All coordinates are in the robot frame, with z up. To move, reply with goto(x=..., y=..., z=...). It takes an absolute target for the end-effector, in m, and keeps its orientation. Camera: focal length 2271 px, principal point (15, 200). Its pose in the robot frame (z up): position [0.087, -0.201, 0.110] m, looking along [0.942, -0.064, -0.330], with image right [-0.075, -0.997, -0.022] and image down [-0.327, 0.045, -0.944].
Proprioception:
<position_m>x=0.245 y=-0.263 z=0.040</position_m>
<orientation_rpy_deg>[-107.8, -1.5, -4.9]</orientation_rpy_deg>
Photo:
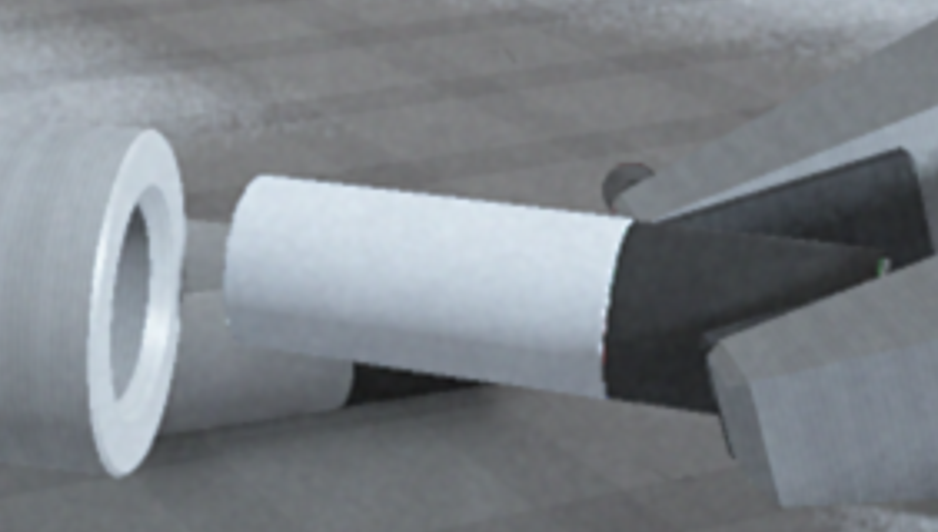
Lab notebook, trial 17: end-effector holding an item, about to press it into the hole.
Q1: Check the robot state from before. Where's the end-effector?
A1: x=0.245 y=-0.263 z=0.040
